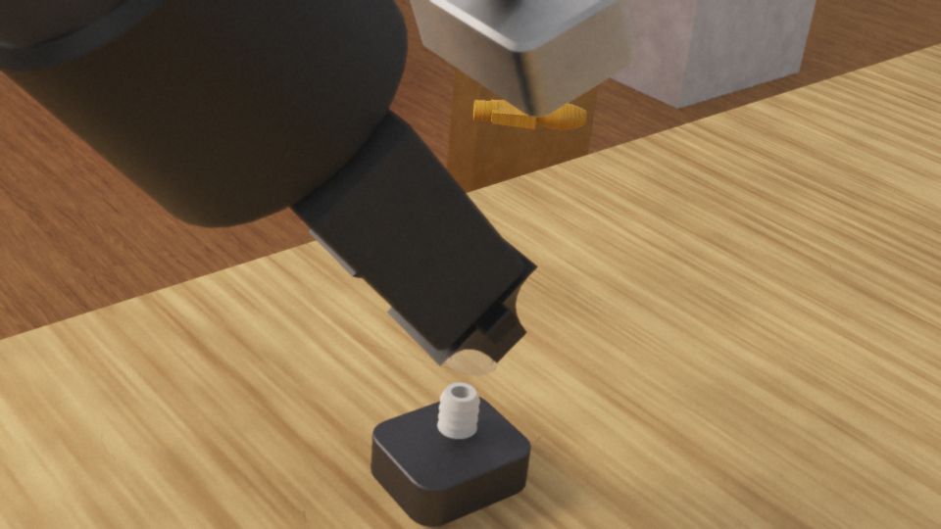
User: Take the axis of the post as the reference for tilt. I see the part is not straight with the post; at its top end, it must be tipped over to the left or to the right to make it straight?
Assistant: It must be tipped to the left.
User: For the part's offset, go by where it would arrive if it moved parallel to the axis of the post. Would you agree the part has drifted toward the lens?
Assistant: Yes
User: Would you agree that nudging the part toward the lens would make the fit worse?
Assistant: Yes
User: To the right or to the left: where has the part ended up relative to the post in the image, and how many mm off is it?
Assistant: To the right, 2 mm
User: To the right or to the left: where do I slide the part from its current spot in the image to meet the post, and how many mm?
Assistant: To the left, 2 mm
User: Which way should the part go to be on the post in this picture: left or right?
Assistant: left
